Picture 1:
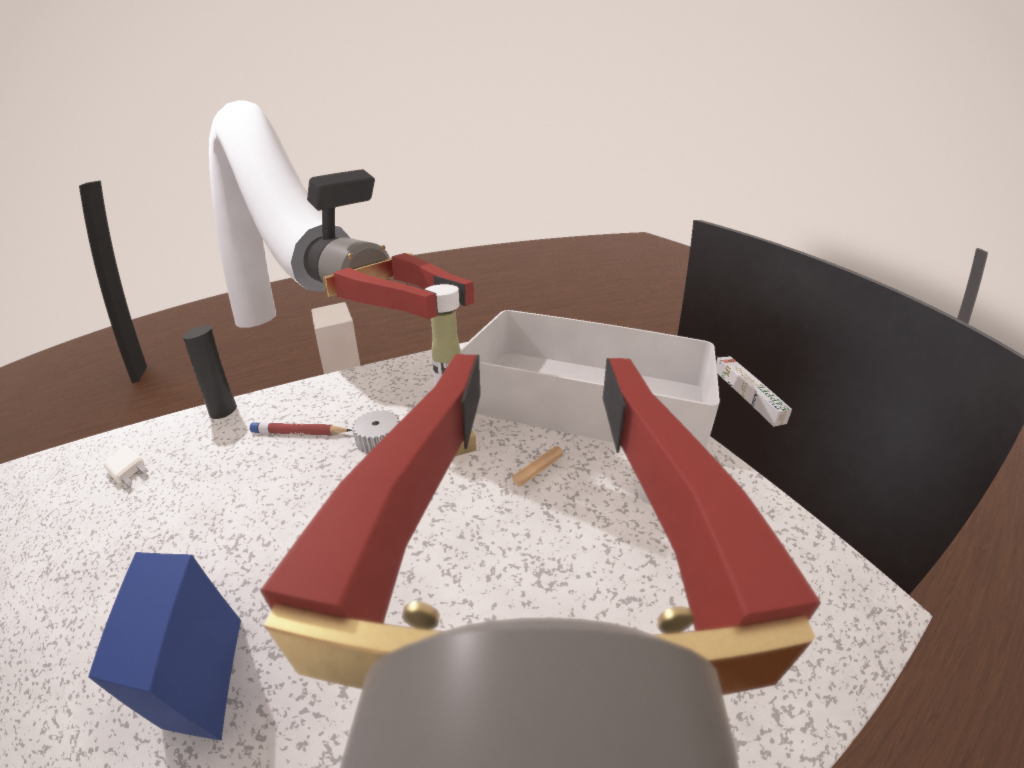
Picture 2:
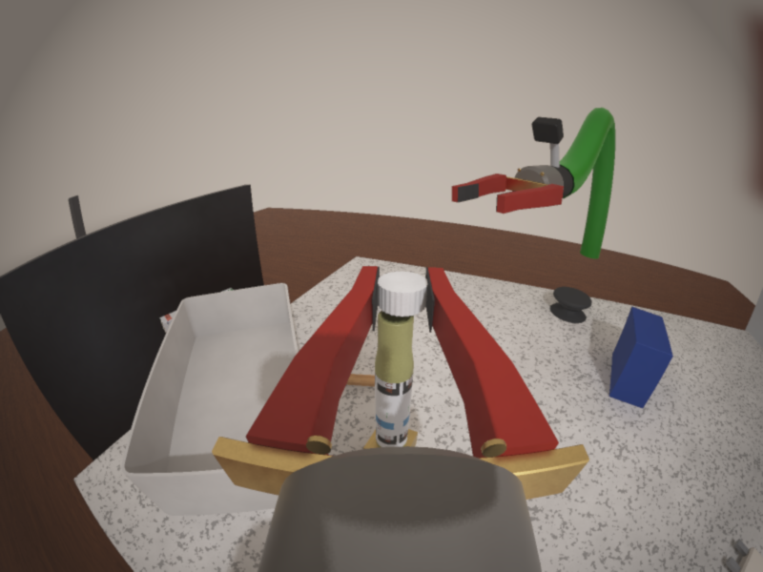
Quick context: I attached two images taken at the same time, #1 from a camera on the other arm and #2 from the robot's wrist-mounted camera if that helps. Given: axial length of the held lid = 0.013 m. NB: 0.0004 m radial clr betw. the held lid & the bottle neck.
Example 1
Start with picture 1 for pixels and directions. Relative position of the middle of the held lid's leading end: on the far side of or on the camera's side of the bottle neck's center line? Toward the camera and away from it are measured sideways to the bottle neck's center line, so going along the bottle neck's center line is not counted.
Camera's side

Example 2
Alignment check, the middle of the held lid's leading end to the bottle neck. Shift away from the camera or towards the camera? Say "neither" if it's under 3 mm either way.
Away

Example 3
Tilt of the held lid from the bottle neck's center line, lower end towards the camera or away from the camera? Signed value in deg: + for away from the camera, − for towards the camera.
0
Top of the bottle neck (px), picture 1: (443, 310)
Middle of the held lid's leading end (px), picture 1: (442, 306)
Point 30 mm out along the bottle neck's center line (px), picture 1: (440, 272)
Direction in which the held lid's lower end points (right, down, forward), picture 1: [0.00, 0.86, 0.51]
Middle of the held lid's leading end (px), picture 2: (401, 303)
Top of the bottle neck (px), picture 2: (395, 315)
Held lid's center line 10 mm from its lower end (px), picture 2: (402, 286)
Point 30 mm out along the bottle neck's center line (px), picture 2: (397, 262)
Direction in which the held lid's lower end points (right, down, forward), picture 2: [0.00, 0.90, 0.44]
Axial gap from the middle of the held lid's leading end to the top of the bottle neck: 5.4 mm
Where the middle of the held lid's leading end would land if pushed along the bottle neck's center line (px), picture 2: (401, 312)
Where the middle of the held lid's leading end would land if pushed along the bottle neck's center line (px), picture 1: (442, 312)

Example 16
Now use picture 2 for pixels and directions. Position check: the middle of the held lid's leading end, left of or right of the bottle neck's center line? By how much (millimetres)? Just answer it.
3.0 mm right

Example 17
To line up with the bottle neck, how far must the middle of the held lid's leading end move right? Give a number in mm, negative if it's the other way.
-3.0
